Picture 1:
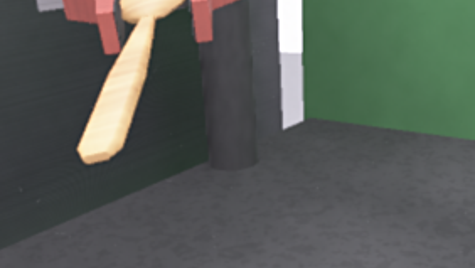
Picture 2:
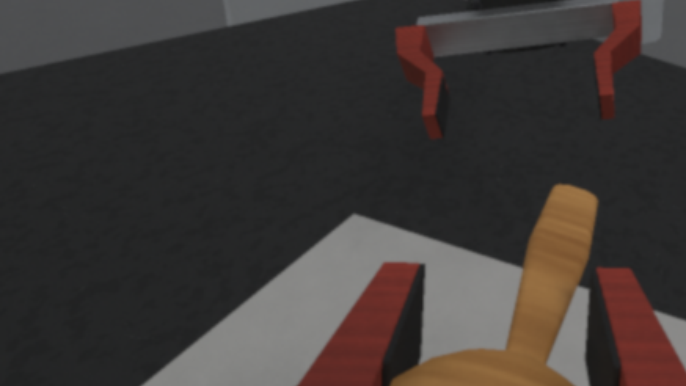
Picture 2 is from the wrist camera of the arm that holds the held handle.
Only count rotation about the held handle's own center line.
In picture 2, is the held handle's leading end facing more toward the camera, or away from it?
away
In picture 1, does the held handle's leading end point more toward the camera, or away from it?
toward
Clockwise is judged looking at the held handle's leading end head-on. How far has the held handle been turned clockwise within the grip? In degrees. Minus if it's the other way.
-13
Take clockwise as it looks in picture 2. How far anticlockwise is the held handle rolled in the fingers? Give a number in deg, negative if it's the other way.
-13
